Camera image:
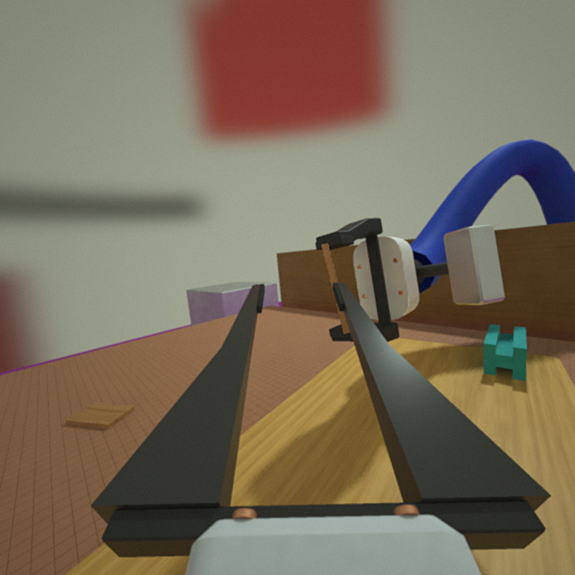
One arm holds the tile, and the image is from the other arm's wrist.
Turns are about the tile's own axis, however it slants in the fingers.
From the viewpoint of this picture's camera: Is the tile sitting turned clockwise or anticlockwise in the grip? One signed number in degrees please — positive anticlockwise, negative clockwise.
+5
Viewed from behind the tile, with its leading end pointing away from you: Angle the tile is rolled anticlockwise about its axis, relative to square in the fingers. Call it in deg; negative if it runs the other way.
-5
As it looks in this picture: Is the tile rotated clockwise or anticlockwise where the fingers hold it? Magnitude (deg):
anticlockwise, 5°
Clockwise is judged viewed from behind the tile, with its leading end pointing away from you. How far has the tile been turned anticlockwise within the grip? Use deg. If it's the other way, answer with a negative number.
-5
